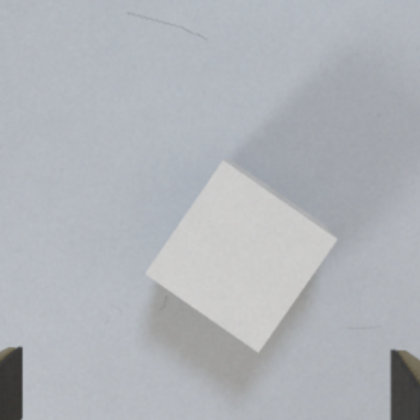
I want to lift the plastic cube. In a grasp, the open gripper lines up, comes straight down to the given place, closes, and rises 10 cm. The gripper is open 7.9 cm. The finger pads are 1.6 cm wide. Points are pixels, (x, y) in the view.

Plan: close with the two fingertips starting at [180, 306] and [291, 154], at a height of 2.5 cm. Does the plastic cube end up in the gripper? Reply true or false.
true
